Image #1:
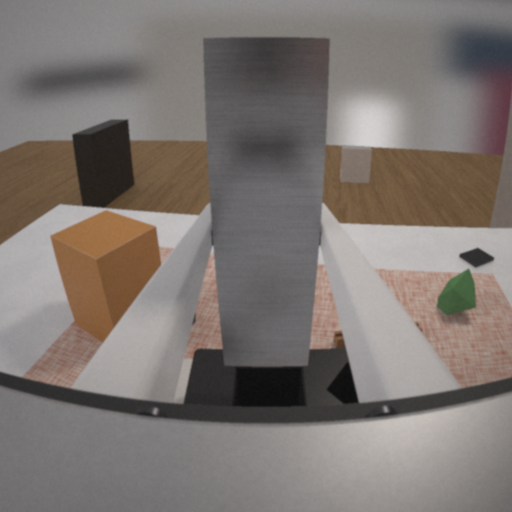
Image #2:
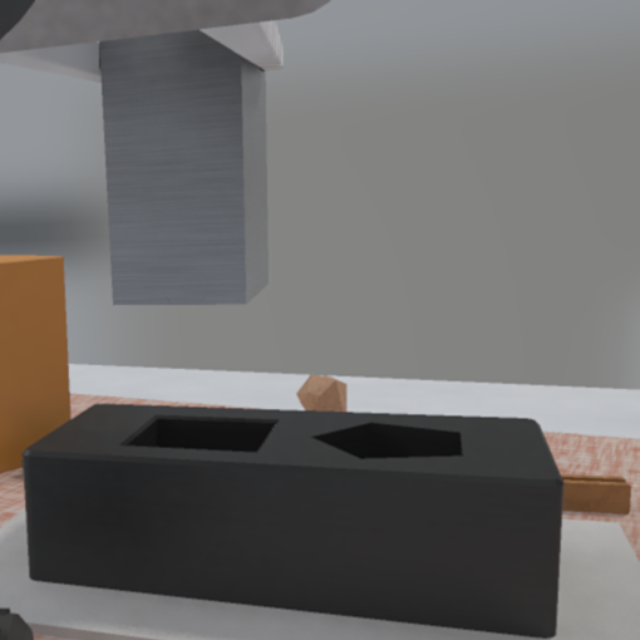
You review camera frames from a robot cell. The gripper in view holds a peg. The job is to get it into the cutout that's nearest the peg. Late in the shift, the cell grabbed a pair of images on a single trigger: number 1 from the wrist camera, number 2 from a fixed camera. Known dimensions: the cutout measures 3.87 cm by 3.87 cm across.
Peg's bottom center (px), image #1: (266, 337)
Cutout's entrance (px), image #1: (269, 391)
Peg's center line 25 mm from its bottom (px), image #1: (266, 300)
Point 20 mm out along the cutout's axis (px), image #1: (269, 368)
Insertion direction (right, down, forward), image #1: [0.00, 0.94, 0.33]
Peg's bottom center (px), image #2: (193, 294)
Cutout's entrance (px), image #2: (202, 432)
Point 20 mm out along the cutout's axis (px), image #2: (200, 367)
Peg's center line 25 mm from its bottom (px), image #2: (190, 209)
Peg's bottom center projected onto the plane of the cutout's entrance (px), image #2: (196, 431)
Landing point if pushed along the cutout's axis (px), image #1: (266, 390)
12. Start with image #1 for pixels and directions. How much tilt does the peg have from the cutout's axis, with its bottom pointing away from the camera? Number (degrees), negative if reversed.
3
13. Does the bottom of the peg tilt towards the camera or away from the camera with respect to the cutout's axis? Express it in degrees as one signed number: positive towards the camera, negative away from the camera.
-3
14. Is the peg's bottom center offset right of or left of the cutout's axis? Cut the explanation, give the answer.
Left
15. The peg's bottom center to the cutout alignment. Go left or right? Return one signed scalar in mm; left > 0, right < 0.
-1.9
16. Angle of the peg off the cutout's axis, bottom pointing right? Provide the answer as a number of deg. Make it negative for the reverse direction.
0
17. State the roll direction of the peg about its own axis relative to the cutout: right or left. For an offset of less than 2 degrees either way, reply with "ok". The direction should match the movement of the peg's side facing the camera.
ok
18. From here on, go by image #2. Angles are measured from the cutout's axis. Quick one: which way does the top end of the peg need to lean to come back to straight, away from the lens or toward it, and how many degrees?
Away from the lens, 3°
